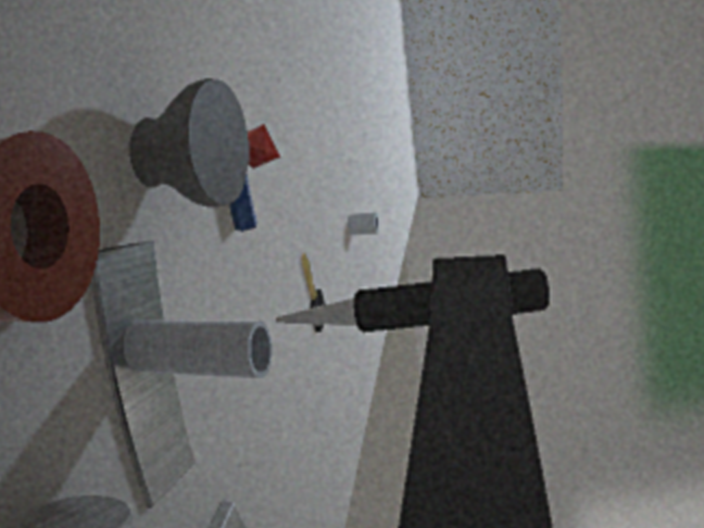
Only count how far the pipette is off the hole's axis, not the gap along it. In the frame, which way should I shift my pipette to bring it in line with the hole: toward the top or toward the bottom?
bottom

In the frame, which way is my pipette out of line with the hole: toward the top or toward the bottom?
top

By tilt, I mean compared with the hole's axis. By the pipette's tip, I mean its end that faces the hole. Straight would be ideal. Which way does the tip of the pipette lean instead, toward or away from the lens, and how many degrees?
Toward the lens, 4.5°

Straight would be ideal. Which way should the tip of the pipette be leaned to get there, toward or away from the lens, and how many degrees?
Away from the lens, 4.5°

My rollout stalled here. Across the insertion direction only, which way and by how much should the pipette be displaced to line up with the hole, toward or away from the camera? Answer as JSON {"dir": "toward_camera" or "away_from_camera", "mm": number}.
{"dir": "away_from_camera", "mm": 4.9}

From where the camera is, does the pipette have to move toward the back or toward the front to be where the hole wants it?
back

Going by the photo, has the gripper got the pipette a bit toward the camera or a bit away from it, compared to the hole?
A bit toward the camera, 4.9 mm.

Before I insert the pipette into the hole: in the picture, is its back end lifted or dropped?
Lifted
